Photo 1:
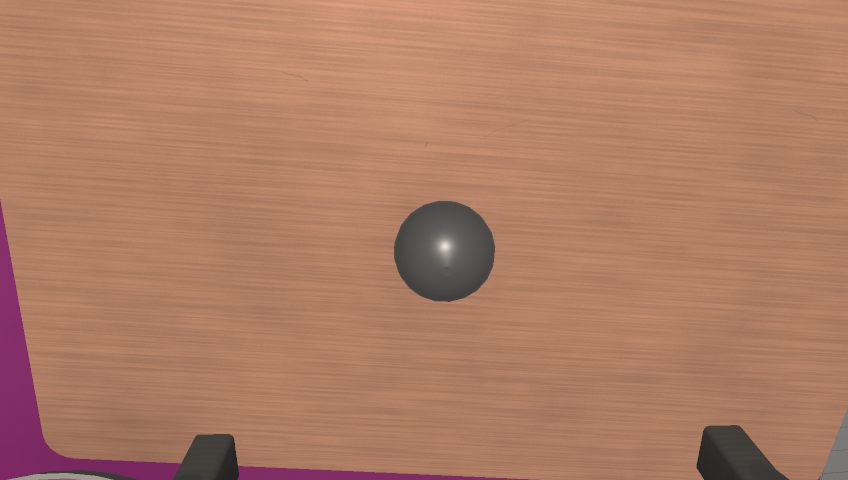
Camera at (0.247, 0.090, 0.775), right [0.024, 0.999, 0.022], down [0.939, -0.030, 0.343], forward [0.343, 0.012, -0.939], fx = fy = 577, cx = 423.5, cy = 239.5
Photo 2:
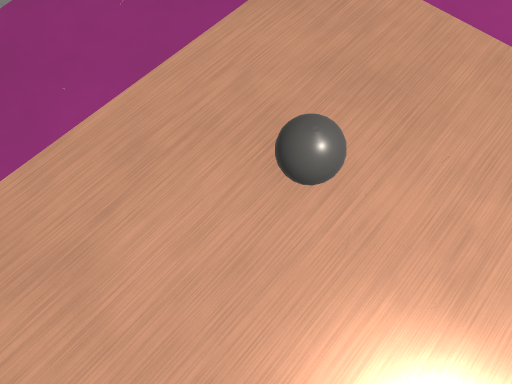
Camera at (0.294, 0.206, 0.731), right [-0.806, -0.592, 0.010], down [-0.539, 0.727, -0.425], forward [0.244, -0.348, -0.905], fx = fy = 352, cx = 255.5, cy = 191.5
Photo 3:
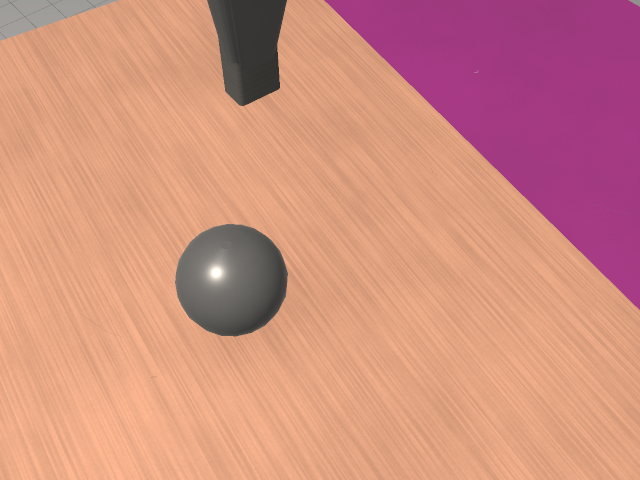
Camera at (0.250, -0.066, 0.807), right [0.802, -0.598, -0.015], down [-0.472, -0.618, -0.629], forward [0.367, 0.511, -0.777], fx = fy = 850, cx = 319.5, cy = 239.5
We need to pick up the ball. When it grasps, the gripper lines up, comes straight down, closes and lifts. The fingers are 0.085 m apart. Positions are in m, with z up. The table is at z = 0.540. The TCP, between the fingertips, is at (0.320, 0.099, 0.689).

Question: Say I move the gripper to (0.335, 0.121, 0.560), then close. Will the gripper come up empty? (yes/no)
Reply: no
